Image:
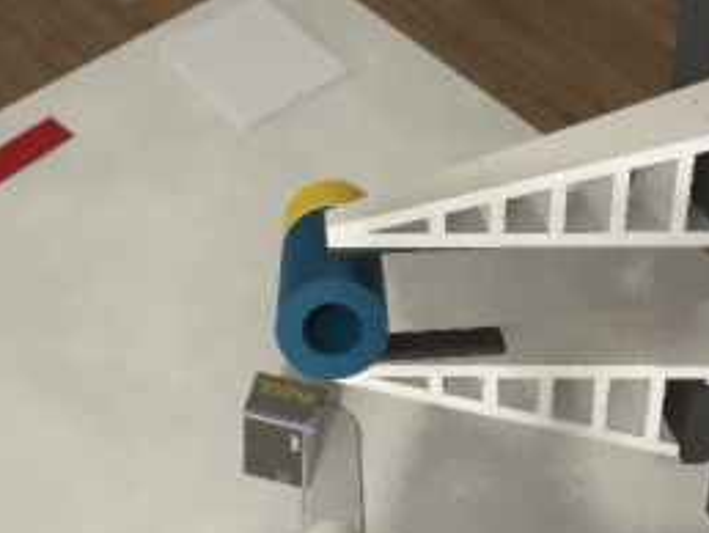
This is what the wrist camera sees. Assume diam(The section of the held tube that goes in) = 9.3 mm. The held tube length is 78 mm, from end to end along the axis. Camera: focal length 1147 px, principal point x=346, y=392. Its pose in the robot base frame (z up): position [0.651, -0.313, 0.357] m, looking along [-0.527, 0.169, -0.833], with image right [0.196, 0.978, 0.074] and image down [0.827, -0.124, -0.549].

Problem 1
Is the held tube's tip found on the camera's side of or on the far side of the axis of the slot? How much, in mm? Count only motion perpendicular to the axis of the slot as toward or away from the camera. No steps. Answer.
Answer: Far side, 3 mm
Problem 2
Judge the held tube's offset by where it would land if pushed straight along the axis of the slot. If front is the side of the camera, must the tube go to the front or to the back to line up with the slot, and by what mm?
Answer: To the front, 3 mm.
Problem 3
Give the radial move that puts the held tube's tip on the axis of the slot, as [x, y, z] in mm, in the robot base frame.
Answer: [-1.3, 0.2, 2.7]
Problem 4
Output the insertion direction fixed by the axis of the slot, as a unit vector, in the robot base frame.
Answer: [-0.88, 0.19, -0.44]
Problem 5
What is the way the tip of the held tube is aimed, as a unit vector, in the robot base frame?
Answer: [-0.88, 0.19, -0.44]
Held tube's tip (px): x=332, y=405
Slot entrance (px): x=332, y=330
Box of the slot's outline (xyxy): [302, 304, 361, 356]
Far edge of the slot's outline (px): x=332, y=356
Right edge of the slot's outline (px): x=361, y=330
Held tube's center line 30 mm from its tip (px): x=332, y=512
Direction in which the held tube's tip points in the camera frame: [-0.01, -0.51, 0.86]
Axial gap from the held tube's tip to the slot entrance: 22 mm
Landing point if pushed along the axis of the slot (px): x=331, y=345
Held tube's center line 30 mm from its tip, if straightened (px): x=332, y=512
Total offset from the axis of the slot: 3 mm
